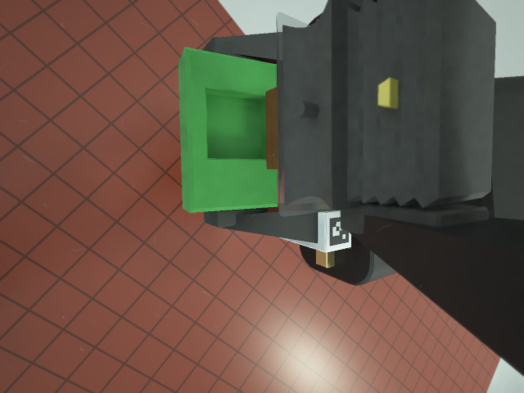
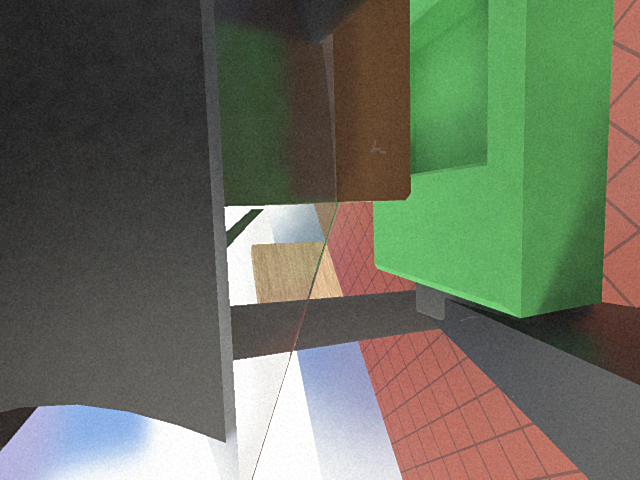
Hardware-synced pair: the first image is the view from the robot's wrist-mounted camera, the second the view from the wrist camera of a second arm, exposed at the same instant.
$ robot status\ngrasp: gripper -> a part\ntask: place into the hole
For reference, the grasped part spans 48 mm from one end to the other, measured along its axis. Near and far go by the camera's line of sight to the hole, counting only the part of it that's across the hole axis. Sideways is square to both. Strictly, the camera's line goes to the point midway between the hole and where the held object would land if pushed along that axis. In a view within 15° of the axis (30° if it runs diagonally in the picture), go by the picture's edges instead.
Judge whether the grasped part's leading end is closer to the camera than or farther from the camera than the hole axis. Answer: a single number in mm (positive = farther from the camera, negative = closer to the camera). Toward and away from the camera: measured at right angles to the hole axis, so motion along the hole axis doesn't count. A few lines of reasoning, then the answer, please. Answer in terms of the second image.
The second image: tip at [337, 98], hole at [423, 93]
The first image: tip at [292, 134], hole at [239, 125]
Let g be the gap along the axis, d the offset away from the second image's camera, and s the offset downward in the second image
s ≈ 1.4 mm
In the second image it looks 8.8 mm out along the axis: 0.82 g + 0.57 d - 0.01 s = 8.8
In the first image it looks 14.2 mm out along the axis: 0.39 g - 0.64 d - 0.66 s = 14.2
Solving: g = 19.1 mm, d = -12.0 mm
So: -12.0
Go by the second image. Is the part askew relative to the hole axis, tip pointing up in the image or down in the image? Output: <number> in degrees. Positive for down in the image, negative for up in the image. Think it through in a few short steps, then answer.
Tip at [337, 98]
20 mm back along its center line: [123, 63]
If it were straight, that would be at [128, 82]
The difference has a component of 18.6 px up in the image
At about 13.39 px/mm, that's 18.6 / 13.39 = 1.4 mm
Its rear end leans asin(1.4 / 20) = 4° that way, so its tip points down in the image
So: +4
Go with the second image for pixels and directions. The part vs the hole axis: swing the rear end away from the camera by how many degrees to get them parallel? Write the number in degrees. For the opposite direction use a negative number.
+10
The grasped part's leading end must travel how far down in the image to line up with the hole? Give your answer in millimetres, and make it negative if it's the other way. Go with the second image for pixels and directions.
-1.4
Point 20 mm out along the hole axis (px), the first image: [263, 114]
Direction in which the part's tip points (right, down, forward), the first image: [-0.59, -0.04, 0.80]
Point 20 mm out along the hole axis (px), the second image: [300, 82]
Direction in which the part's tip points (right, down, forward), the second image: [0.87, -0.07, 0.50]
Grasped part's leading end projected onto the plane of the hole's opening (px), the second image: [476, 108]
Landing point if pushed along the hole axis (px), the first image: [266, 141]
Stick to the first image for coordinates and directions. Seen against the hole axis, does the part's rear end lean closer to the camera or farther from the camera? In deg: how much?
Farther, 10°
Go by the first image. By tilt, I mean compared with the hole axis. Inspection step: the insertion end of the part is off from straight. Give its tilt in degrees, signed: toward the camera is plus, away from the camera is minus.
10°
